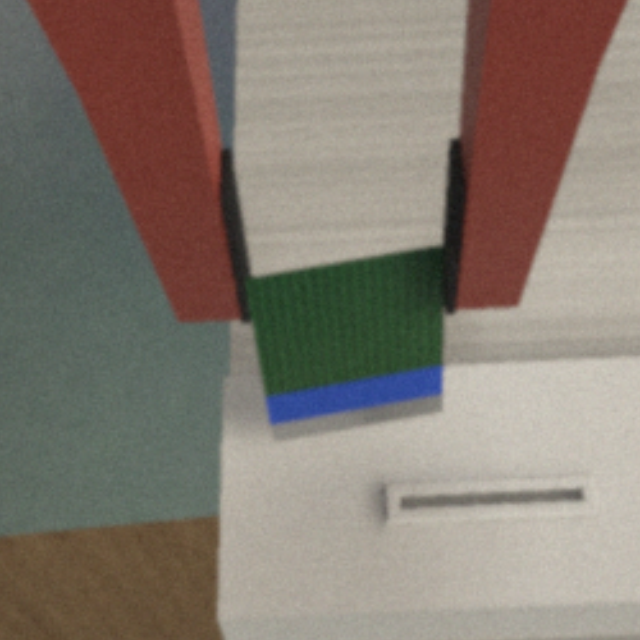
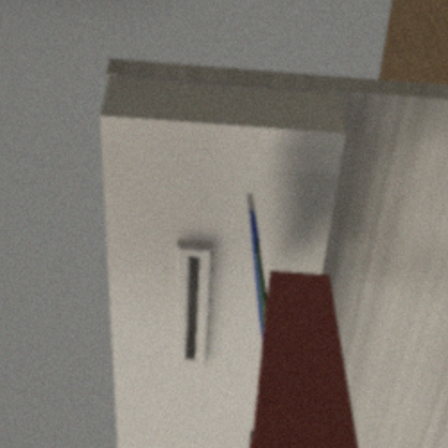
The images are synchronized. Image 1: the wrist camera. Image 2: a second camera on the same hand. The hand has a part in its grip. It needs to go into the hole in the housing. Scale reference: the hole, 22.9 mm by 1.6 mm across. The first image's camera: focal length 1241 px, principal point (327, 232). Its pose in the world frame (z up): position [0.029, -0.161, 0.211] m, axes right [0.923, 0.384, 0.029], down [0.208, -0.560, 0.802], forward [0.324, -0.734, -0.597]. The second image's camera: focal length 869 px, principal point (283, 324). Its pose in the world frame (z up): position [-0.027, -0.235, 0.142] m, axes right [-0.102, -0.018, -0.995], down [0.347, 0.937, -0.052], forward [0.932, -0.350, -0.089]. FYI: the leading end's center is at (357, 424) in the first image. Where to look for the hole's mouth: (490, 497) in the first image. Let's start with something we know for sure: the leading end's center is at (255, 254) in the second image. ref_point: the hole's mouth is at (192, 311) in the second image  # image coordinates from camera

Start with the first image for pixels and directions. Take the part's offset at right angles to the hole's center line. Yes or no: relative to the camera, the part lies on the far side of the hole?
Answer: Yes

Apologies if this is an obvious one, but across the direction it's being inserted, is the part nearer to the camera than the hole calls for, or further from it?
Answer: further

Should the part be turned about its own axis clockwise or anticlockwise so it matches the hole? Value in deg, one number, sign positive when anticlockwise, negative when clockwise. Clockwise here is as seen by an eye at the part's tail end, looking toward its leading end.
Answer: -8

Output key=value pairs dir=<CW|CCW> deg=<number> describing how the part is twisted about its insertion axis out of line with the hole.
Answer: dir=CCW deg=8

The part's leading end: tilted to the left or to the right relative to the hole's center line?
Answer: Right

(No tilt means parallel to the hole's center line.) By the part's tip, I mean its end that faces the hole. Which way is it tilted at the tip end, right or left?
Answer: right

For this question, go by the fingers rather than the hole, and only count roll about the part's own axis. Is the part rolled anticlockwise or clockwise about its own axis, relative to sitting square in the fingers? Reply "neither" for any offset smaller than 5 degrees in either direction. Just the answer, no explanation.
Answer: Anticlockwise

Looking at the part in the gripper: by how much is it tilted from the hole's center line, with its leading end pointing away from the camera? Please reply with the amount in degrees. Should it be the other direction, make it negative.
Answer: -5

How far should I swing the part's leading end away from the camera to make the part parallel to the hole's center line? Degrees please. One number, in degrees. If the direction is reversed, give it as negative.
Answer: 5
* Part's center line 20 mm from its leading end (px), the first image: (350, 329)
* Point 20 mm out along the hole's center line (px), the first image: (501, 421)
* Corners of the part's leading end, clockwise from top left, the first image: (273, 437), (440, 406), (441, 412), (274, 442)
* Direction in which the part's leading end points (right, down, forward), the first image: [0.06, 0.66, 0.75]
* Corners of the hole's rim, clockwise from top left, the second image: (189, 257), (199, 258), (195, 359), (186, 359)
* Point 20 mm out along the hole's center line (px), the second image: (186, 405)
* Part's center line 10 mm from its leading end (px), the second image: (261, 299)
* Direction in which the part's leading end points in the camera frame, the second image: [-0.12, -0.69, 0.71]
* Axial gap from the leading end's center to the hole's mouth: 4 mm
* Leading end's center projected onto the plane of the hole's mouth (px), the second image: (254, 237)
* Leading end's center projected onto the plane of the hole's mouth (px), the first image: (358, 439)

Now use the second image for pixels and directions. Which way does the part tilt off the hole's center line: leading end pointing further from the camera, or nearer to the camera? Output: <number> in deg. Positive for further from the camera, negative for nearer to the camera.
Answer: 1
